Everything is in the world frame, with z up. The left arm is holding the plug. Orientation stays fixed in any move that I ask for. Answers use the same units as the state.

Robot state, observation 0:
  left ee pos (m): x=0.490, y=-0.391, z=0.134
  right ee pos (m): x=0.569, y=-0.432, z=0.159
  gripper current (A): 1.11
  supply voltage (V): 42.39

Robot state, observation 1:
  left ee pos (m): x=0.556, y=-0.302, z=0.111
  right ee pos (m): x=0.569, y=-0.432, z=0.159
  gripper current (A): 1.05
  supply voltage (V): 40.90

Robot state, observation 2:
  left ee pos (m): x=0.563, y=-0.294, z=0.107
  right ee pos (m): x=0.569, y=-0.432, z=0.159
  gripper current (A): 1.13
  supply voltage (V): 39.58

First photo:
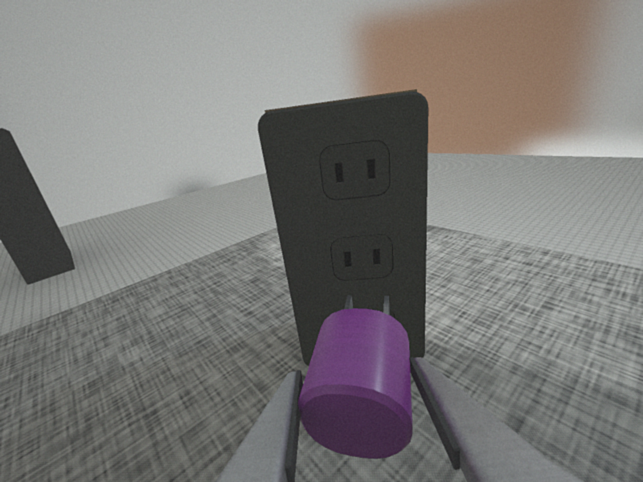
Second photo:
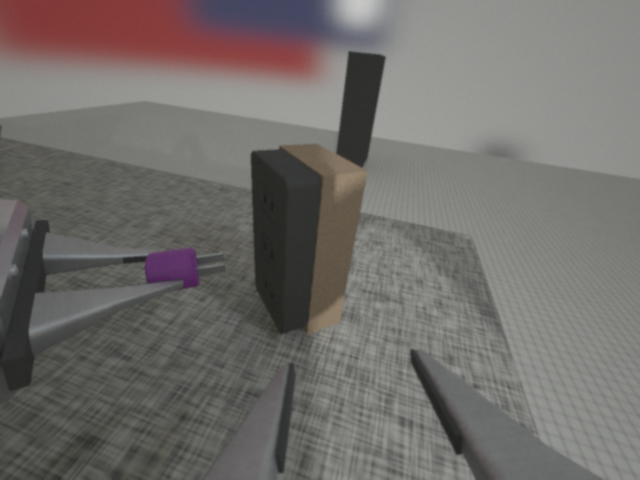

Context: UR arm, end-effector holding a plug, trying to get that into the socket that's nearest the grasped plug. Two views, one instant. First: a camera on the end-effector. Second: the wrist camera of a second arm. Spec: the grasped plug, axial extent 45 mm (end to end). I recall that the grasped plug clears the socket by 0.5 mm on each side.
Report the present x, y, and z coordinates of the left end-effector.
x=0.563, y=-0.294, z=0.107
